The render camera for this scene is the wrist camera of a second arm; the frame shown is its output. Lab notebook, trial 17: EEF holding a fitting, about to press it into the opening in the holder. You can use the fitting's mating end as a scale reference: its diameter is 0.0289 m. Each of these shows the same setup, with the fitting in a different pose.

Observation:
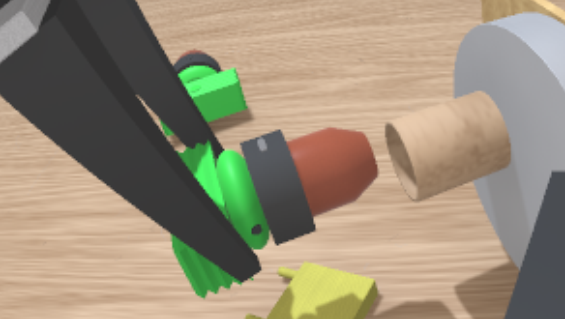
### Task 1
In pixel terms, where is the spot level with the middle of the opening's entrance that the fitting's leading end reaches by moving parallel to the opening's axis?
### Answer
(394, 145)

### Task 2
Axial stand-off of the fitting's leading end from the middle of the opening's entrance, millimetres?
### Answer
10.0 mm

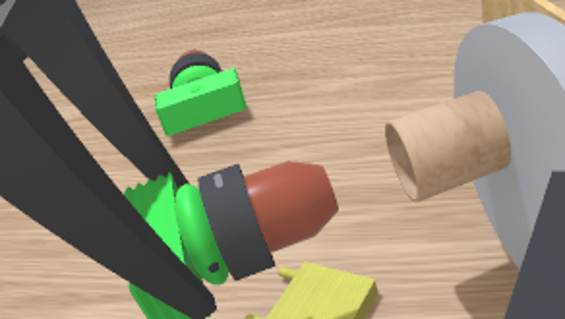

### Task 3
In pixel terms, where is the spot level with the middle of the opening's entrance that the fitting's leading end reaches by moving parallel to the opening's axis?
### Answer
(400, 162)

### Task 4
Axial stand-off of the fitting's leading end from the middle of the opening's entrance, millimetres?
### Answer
28.3 mm
